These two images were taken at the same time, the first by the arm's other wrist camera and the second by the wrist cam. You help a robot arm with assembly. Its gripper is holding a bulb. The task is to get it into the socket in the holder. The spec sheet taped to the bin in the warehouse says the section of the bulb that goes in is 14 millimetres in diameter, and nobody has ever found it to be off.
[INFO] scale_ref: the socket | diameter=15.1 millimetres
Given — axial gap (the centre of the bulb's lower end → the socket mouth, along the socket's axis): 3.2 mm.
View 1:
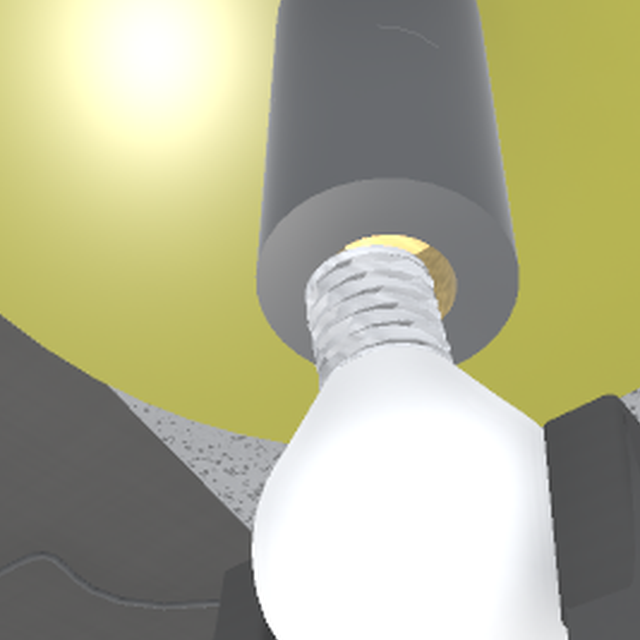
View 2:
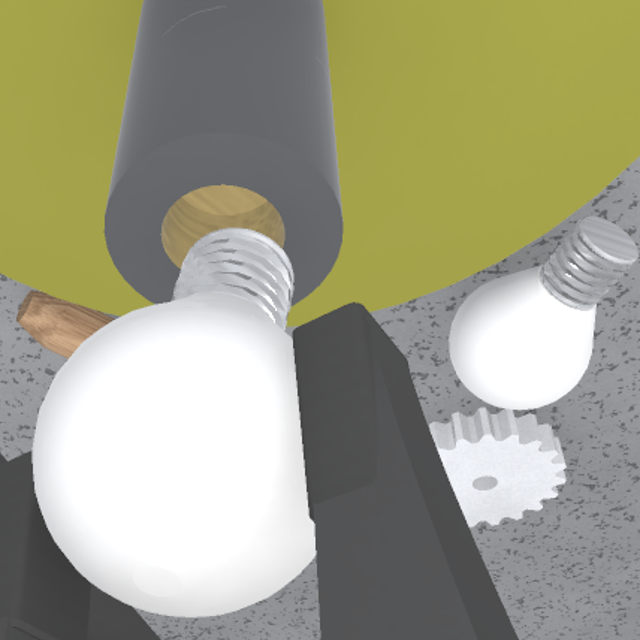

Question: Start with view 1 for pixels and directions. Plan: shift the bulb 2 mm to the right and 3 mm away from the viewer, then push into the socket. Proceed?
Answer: No. Tilt the bulb's rear end 8° to the left and 6° toward the viewer, pivoting on its leading end. Then make that move, and slide it straight in.
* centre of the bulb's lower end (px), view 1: (368, 288)
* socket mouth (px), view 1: (388, 290)
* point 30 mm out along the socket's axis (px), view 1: (396, 508)
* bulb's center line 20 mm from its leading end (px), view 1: (400, 442)
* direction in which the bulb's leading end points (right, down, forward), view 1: [-0.19, -0.85, 0.50]
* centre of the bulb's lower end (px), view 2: (239, 273)
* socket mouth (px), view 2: (222, 236)
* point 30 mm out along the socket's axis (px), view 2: (214, 424)
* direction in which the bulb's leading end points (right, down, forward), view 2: [0.19, -0.66, 0.73]
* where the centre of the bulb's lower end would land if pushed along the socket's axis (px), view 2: (239, 256)
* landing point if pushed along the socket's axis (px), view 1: (367, 268)
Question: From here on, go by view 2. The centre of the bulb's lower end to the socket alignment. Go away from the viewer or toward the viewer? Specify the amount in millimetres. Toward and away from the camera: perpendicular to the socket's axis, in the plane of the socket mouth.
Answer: toward, 3 mm
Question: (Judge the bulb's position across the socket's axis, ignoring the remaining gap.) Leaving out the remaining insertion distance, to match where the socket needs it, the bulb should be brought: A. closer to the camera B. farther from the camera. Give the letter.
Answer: A
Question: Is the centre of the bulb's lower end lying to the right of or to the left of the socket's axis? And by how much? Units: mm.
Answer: right, 2 mm
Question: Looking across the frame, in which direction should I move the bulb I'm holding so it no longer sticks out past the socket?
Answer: To the left.
